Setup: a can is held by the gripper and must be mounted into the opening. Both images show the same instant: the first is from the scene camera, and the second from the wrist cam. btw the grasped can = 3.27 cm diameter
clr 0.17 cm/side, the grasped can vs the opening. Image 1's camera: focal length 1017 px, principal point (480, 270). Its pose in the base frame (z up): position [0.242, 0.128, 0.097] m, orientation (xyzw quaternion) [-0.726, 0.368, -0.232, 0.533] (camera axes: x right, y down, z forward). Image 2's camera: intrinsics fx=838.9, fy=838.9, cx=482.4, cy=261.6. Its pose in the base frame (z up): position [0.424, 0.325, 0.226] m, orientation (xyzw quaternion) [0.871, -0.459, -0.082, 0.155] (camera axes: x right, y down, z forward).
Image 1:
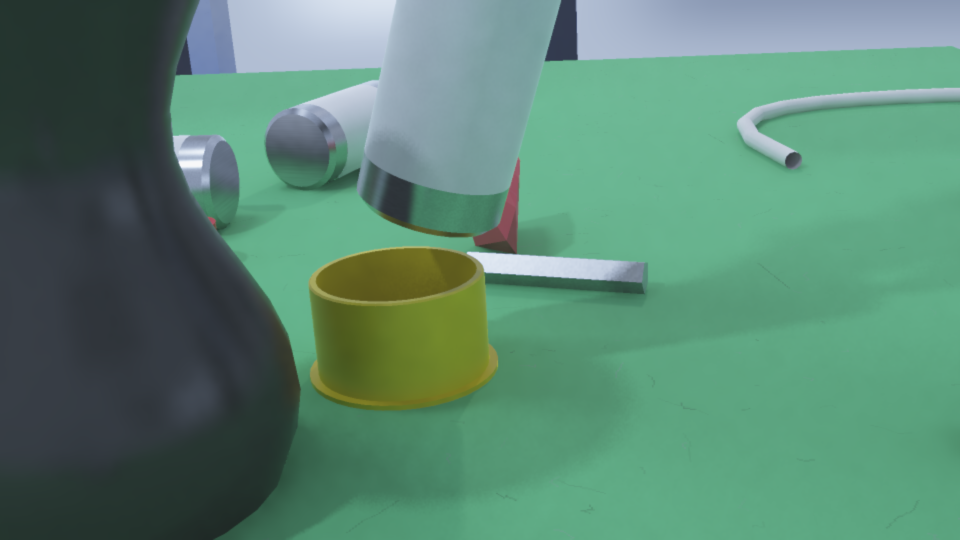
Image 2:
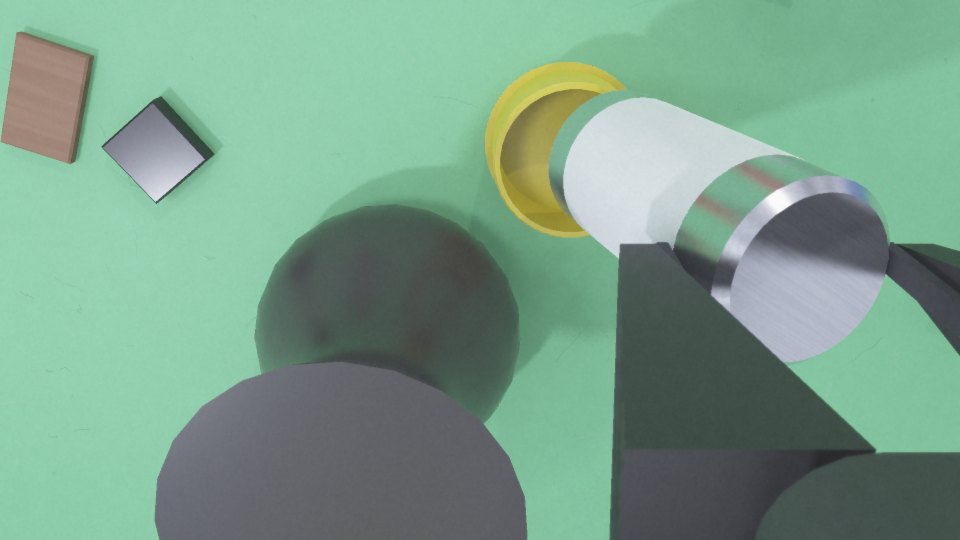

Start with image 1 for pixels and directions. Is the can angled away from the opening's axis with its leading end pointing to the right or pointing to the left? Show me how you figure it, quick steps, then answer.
Leading end at (427, 210)
30 mm back along its center line: (458, 80)
If it were straight, that would be at (417, 74)
The difference has a component of 40.7 px to the right
At about 4.7 px/mm, that's 40.7 / 4.7 = 8.7 mm
Its tail end leans asin(8.7 / 30) = 17° that way, so its leading end points to the left
Answer: Left

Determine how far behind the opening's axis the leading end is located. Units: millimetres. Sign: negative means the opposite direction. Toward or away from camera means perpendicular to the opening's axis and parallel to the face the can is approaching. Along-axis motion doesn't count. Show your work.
Image 1: leading end at (427, 210), opening at (396, 272)
Image 2: leading end at (611, 159), opening at (573, 162)
Let g be the gap along the axis, d the offset away from image 1's camera, and s the offset to the right in image 1
s ≈ 7.9 mm
In image 1 it looks 13.3 mm out along the axis: 0.95 g + 0.32 d - 0.01 s = 13.3
In image 2 it looks 2.9 mm out along the axis: 0.25 g - 0.93 d + 0.26 s = 2.9
Solving: g = 13.2 mm, d = 2.6 mm
Answer: 2.6

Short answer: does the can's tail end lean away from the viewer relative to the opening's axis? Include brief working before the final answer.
If it were straight, the can would be seen about 75° from end-on
It's seen about 70° from end-on
Its tail end leans 75 - 70 = 5° toward the viewer, so its leading end points away from the viewer
Answer: No
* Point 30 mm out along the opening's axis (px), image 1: (385, 140)
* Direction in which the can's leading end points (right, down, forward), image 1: [-0.24, 0.89, 0.38]
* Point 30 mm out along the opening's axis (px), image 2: (587, 195)
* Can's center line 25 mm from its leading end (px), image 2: (664, 191)
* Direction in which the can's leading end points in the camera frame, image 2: [-0.30, -0.37, 0.88]
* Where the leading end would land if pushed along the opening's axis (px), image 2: (603, 147)
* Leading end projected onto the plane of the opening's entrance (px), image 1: (431, 266)

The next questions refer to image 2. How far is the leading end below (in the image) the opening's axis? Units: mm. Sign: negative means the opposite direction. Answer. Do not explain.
-3.9

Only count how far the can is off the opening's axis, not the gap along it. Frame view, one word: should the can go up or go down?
down
